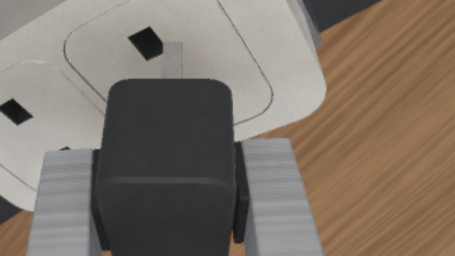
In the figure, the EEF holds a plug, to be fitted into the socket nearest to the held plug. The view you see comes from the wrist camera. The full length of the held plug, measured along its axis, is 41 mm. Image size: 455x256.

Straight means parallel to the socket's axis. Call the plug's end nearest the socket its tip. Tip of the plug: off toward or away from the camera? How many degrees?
Toward, 2°

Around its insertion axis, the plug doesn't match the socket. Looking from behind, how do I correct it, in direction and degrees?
Counter-clockwise by 28°

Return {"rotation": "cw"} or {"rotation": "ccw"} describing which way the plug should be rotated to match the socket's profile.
{"rotation": "ccw"}

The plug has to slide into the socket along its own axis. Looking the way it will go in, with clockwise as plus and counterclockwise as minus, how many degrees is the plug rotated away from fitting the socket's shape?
+28°

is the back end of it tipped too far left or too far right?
left

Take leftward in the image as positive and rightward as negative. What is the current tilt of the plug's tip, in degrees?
-3°

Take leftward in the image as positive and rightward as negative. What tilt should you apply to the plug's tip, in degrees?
3°

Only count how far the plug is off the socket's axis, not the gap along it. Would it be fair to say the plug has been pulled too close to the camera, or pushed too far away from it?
pushed

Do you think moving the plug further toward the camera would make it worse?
No
